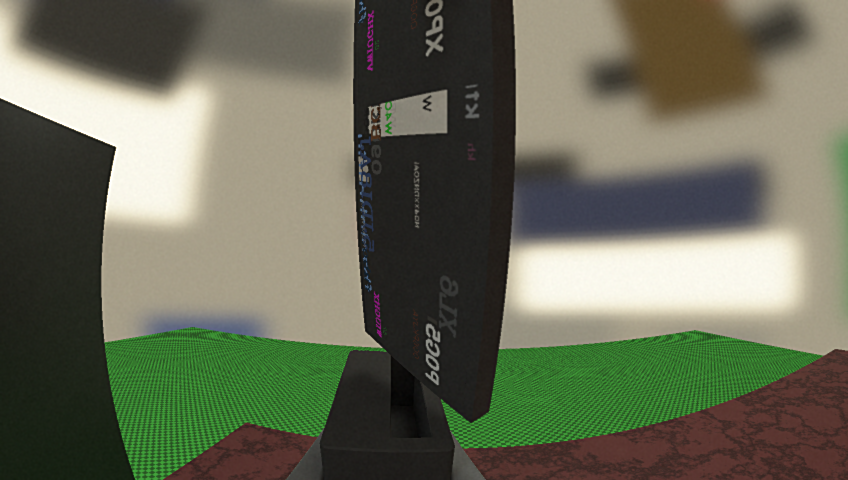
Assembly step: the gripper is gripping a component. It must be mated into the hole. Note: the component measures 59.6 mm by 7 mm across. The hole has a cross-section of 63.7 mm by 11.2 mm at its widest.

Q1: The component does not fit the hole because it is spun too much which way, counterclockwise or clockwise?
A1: counterclockwise
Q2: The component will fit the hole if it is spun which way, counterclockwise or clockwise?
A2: clockwise
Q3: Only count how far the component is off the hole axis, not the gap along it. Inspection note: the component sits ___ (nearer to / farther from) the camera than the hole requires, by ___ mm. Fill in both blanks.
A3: Nearer to, 7 mm
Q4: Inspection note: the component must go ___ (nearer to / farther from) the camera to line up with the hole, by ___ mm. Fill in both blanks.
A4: Farther from, 7 mm
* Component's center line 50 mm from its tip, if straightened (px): (423, 216)
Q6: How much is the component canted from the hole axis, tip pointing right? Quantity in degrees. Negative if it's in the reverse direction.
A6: 3
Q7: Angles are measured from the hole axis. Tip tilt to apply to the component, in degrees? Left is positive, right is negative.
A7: +3°
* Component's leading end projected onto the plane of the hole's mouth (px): (415, 396)
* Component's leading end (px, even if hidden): (416, 368)
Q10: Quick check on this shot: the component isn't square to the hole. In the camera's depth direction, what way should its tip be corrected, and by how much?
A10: Toward the camera, 15°
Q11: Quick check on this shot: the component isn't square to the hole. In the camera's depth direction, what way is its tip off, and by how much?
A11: Away from the camera, 15°
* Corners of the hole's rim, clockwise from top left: (390, 354), (415, 355), (431, 436), (391, 436)
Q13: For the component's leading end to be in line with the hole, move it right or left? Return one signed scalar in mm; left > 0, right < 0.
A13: 3
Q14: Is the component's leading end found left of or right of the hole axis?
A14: Right
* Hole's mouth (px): (406, 386)
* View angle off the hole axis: 63°
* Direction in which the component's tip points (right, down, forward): [0.00, 0.95, 0.30]
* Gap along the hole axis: 11 mm
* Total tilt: 15°
